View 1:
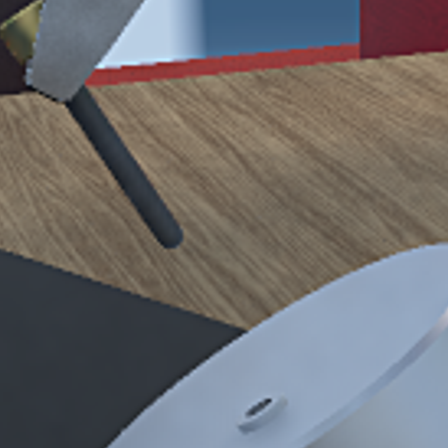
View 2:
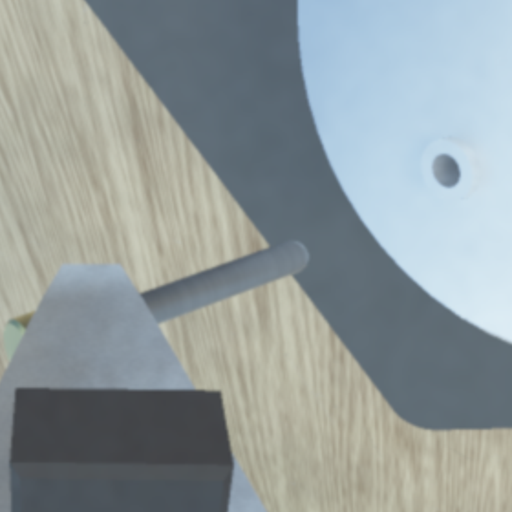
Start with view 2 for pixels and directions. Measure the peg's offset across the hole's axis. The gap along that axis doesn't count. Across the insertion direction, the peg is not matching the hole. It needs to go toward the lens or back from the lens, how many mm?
Back from the lens, 1 mm.

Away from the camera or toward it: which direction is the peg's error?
Toward the camera.

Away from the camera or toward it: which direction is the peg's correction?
Away from the camera.

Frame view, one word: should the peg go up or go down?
up
